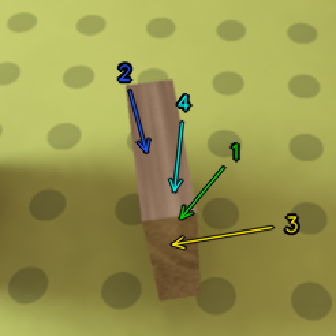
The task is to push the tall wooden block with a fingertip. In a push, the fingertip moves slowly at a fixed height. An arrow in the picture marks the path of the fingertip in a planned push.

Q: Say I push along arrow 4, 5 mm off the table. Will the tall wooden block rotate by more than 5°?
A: No
